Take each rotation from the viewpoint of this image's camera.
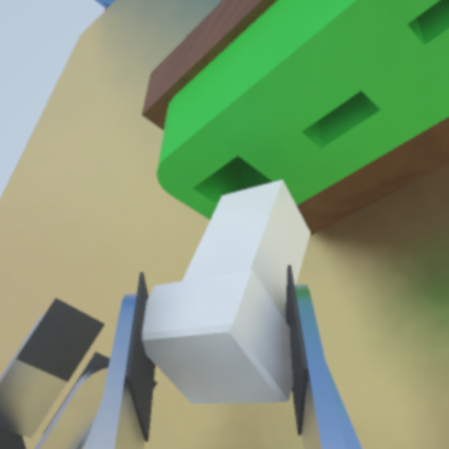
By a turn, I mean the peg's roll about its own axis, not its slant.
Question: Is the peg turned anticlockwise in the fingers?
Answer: yes
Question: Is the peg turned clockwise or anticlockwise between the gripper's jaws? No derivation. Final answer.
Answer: anticlockwise
